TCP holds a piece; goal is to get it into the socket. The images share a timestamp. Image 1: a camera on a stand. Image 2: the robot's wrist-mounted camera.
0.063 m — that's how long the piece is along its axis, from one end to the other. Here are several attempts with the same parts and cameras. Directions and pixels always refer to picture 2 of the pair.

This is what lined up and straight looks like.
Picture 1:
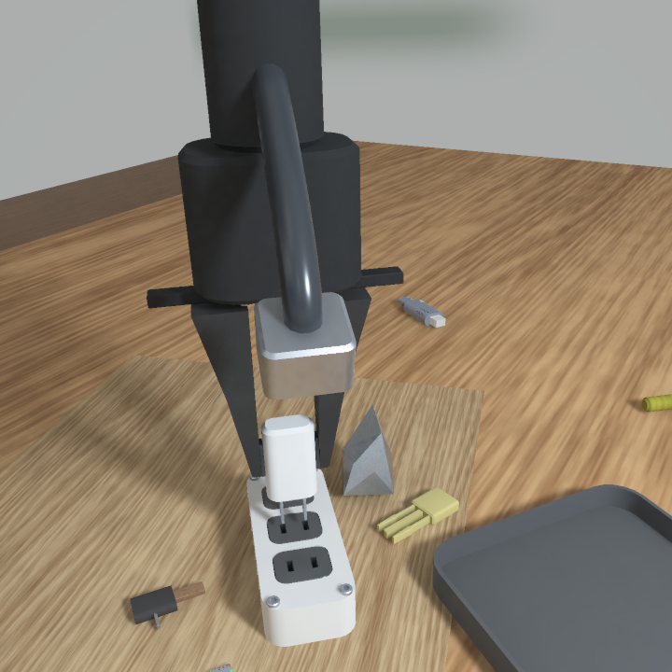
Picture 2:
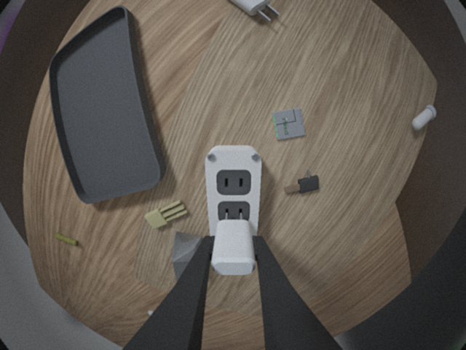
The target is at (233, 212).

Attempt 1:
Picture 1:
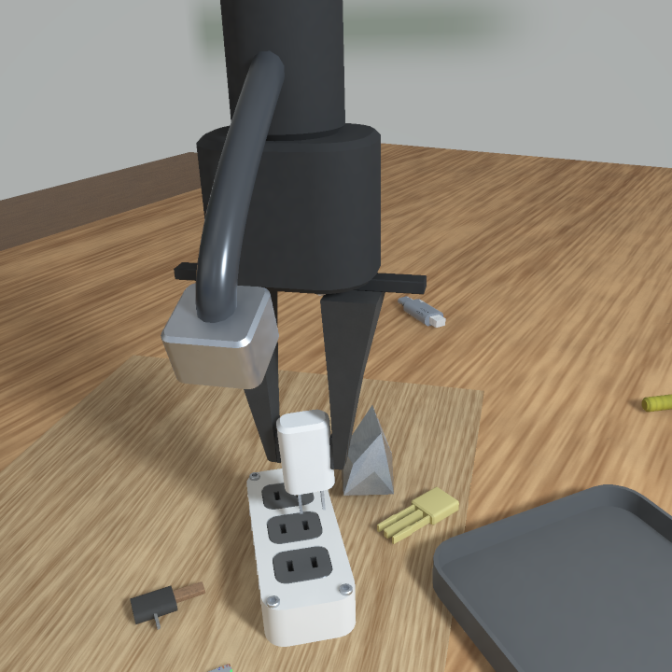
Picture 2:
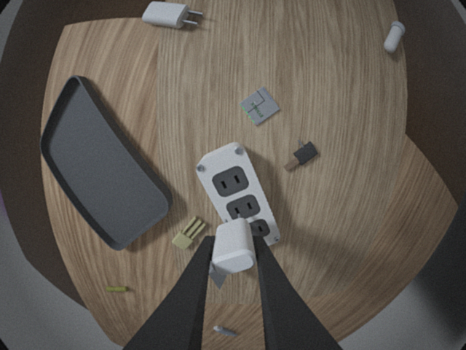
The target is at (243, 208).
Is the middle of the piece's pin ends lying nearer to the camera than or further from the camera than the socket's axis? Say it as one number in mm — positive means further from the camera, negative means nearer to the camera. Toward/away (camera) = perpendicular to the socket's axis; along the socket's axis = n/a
4.5

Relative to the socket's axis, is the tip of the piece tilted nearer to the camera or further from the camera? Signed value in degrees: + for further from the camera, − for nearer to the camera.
6
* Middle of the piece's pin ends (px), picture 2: (233, 218)
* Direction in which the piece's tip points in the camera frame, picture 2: [-0.01, -0.22, 0.97]

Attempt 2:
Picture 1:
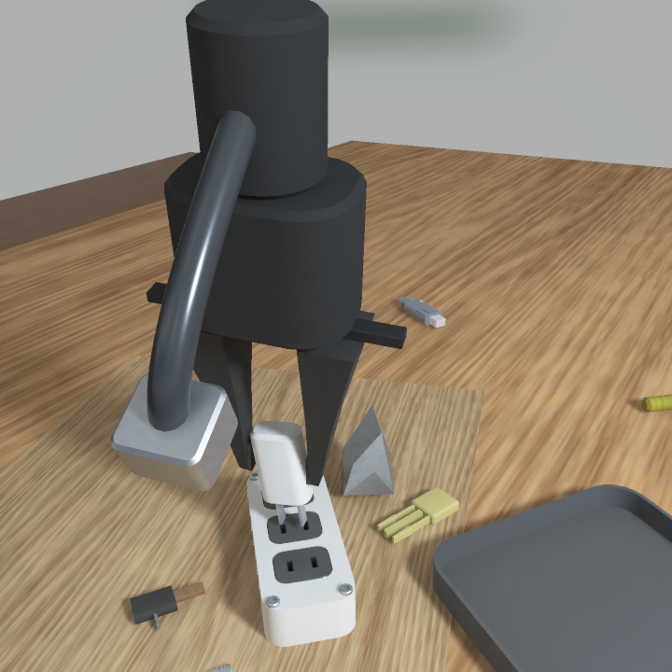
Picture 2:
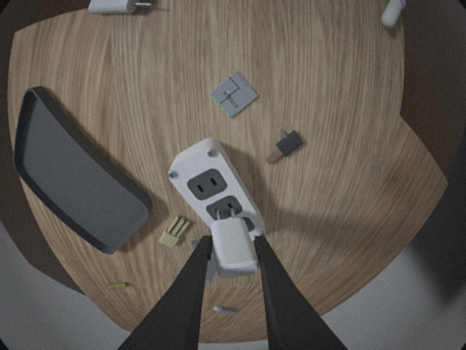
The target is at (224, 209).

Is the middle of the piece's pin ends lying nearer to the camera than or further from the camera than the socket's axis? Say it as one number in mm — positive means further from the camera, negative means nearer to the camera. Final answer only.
-0.2

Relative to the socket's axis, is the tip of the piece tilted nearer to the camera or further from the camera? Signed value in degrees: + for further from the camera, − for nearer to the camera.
2
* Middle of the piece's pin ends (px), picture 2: (224, 211)
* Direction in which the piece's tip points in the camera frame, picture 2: [-0.18, -0.45, 0.87]

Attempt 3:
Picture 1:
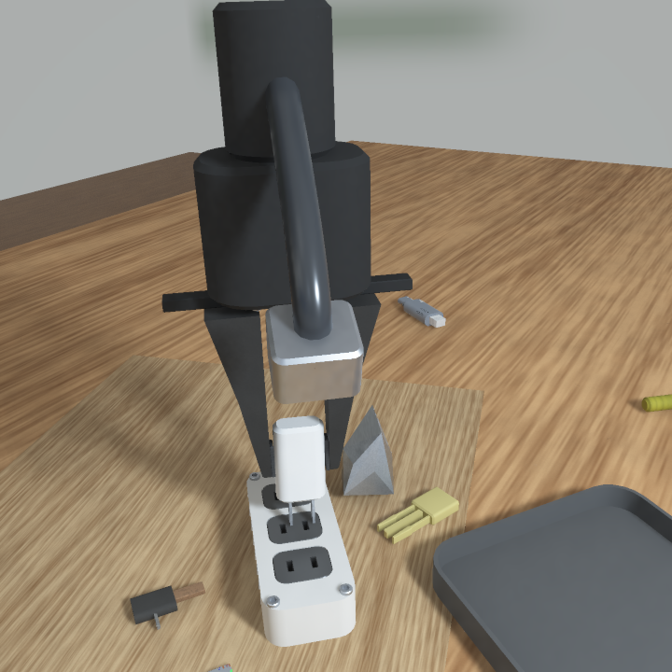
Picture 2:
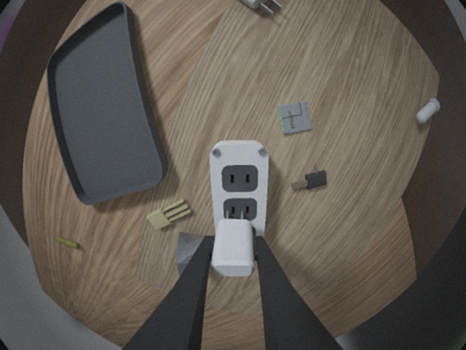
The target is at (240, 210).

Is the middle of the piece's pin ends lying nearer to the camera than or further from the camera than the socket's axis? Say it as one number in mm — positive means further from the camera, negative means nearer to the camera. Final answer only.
2.9

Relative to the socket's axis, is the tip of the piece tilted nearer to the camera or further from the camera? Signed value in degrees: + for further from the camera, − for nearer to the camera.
-4
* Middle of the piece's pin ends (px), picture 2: (234, 213)
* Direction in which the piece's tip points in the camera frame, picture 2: [0.02, -0.39, 0.92]

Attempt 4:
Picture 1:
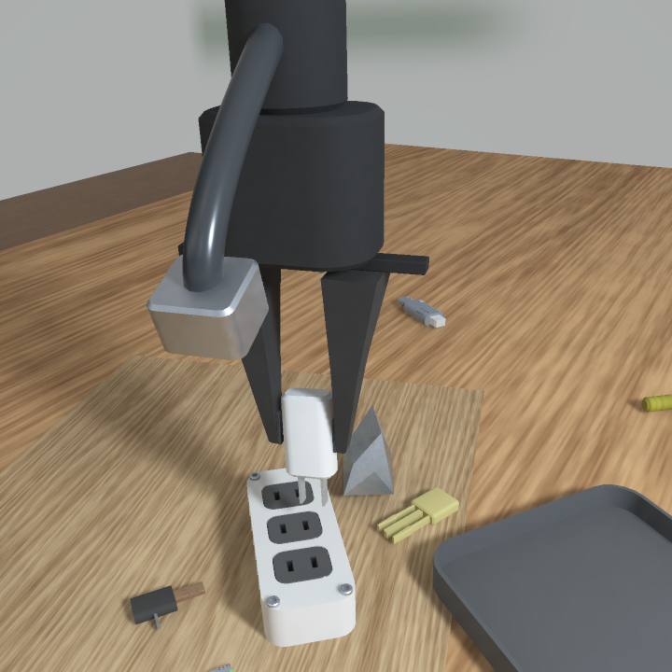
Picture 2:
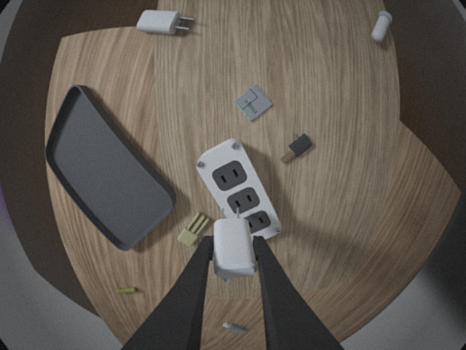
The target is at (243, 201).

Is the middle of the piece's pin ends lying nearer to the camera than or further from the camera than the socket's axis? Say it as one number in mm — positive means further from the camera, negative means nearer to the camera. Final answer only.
-1.7

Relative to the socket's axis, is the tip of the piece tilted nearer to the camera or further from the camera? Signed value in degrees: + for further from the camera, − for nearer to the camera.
-10
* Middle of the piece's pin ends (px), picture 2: (230, 210)
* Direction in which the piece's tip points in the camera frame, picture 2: [-0.07, -0.48, 0.87]
